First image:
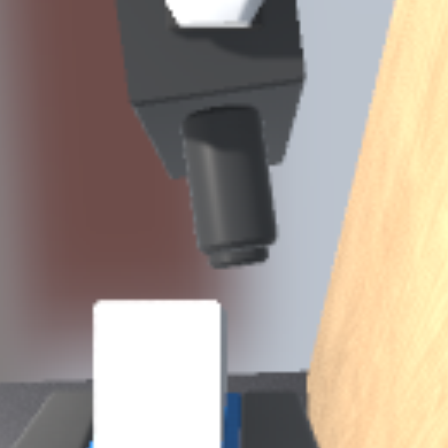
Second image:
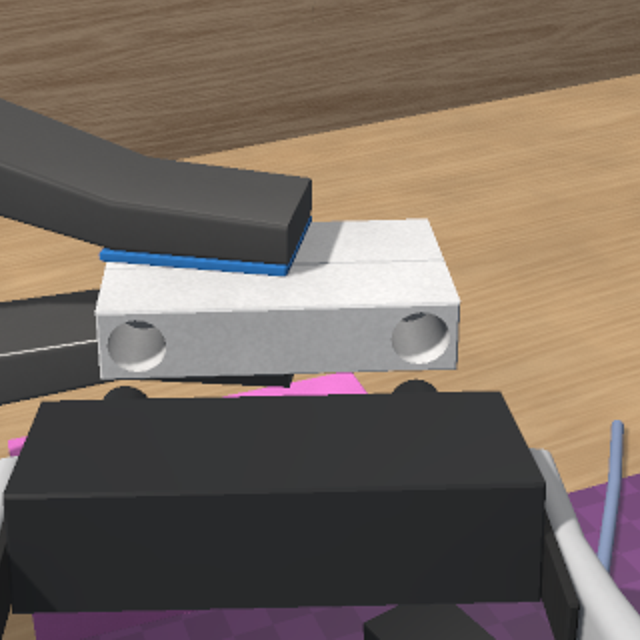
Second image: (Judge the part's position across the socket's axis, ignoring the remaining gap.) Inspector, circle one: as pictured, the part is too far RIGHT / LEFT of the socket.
Left
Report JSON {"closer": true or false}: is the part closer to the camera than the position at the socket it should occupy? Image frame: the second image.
{"closer": false}
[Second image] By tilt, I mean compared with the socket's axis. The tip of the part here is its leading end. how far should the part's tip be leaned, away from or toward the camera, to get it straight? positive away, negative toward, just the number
-8°
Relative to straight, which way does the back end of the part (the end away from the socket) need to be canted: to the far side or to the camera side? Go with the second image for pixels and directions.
Far side
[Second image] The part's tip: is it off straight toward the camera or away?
Away, by 8°.
